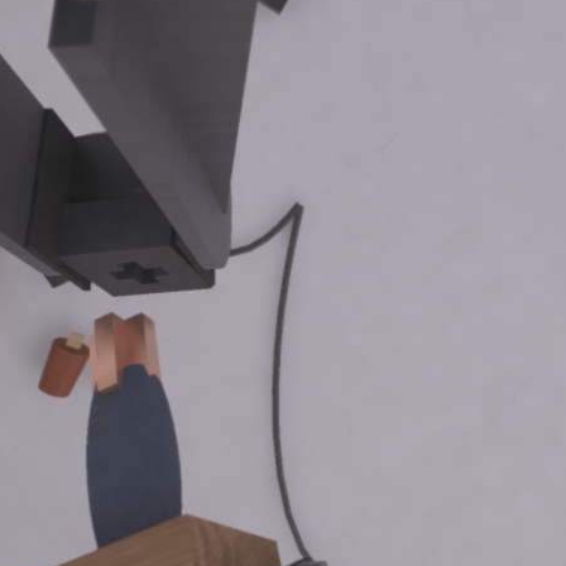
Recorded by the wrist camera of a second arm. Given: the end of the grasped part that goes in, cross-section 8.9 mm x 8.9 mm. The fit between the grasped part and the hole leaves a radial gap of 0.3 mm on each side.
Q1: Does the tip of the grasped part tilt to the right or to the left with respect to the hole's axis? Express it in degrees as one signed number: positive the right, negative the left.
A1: -10
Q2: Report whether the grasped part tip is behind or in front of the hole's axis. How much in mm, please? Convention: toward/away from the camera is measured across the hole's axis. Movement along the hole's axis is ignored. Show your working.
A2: Tip at (121, 327), hole at (139, 273)
Gap along the axis ≈ 12.9 mm
Pushed straight in, it lands at (131, 246)
Its miss has a component of 25.8 px toward the viewer
Scale that way ≈ 2.37 px/mm
Offset = 25.8 / 2.37 = 10.9 mm
Answer: 10.9 mm in front
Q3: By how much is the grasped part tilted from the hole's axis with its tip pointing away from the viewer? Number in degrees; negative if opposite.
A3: 16
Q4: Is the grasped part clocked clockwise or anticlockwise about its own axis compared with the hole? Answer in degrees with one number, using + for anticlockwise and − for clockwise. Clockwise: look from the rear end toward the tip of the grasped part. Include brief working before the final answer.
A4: Across its tip, its midline runs from (96, 338) to (147, 316)
Matched to the hole, that would run from (94, 336) to (149, 317)
So it's rolled about 9° anticlockwise
Answer: 9
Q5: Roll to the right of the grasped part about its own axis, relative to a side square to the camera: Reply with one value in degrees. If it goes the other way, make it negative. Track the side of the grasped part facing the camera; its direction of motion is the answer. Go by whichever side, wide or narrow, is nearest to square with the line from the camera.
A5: -32
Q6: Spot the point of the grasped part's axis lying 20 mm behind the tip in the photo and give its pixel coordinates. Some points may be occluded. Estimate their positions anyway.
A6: (133, 459)
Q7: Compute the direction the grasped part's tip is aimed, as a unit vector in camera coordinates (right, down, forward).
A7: [-0.27, -0.77, 0.58]
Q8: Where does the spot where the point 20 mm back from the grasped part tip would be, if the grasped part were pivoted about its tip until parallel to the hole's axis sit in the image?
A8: (104, 471)
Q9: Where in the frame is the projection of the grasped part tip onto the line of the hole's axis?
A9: (130, 347)
